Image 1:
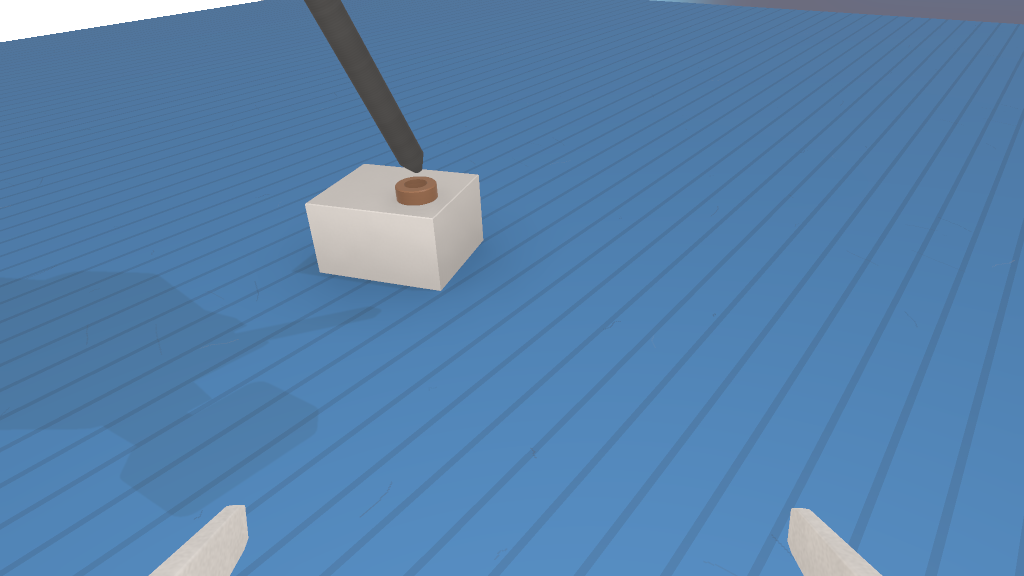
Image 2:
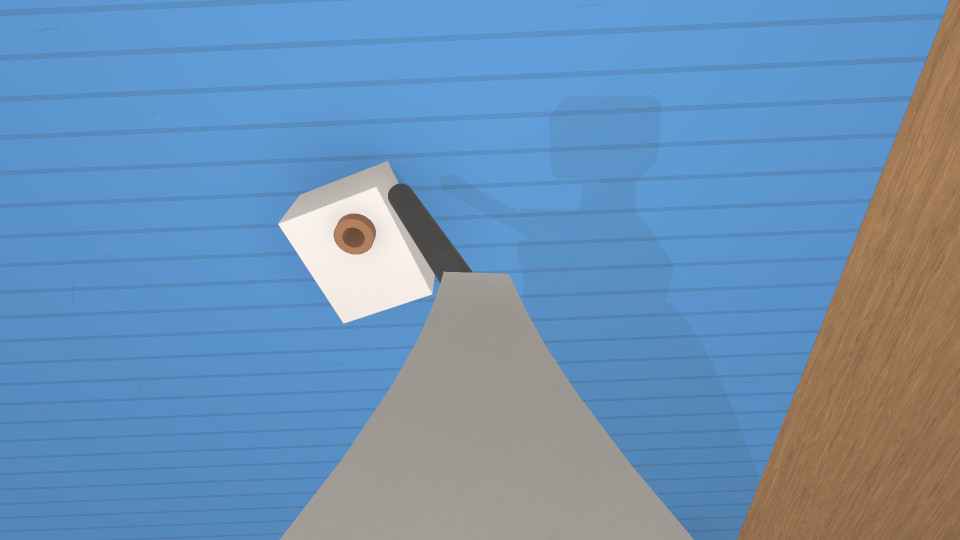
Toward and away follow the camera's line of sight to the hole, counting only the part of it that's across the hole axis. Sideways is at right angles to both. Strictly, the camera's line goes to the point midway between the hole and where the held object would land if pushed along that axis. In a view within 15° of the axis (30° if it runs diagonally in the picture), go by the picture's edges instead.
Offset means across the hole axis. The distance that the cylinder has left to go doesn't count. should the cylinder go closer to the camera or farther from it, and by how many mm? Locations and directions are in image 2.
farther from the camera, 33.7 mm
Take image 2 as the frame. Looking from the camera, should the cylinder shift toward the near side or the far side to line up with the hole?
Far side
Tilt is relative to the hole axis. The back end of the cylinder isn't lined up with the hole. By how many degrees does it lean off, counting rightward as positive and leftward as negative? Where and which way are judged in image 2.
+22.1°
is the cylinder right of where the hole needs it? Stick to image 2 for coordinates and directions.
yes
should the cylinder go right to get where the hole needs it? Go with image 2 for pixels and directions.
no
